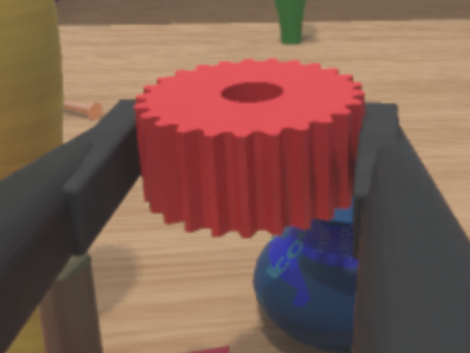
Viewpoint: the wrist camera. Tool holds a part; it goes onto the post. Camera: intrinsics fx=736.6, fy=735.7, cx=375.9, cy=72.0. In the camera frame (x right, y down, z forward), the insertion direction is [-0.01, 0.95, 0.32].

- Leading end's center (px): [256, 181]
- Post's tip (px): [62, 264]
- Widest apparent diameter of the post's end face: 61 px
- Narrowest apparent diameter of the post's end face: 28 px
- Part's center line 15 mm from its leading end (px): [252, 107]
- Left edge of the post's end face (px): [32, 269]
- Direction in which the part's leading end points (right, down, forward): [-0.01, 0.95, 0.32]
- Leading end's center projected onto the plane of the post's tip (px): [258, 224]
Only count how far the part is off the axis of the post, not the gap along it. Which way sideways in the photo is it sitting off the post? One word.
right
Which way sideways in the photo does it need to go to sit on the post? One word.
left
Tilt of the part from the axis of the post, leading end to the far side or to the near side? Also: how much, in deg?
0.0°
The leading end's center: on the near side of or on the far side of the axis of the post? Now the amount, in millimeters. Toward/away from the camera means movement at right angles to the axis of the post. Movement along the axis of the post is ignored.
Far side, 4 mm
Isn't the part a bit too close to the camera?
No
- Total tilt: 0.0°
